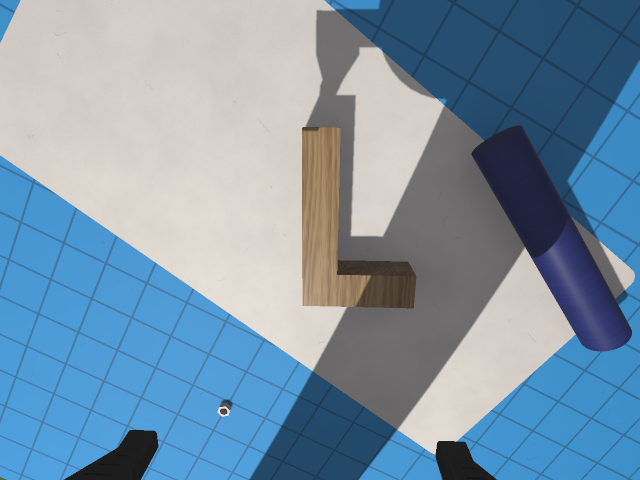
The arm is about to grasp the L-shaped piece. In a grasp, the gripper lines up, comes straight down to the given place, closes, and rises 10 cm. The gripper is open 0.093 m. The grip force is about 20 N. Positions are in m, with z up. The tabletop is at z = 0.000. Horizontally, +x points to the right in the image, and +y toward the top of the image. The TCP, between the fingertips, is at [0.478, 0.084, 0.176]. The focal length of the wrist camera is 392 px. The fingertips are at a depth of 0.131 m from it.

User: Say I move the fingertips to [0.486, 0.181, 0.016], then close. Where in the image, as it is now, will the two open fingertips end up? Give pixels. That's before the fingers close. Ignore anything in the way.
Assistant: [257, 133] and [399, 135]

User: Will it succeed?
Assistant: Yes.
